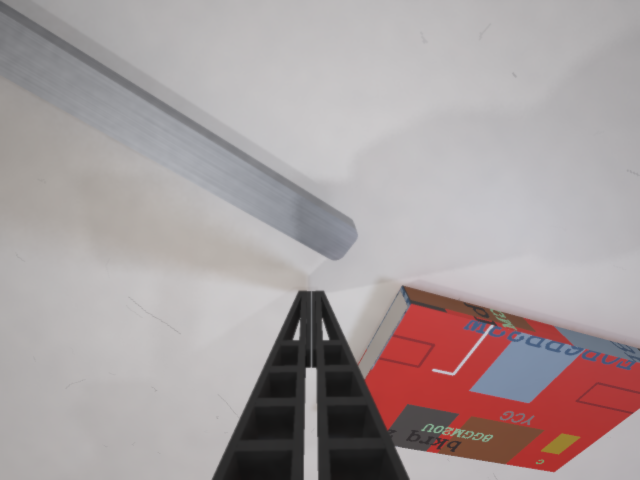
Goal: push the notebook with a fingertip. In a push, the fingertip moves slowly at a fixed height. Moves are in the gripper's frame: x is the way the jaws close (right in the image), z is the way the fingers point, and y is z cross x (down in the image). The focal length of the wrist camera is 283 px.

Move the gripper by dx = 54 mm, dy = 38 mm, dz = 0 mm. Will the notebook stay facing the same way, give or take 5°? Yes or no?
Yes
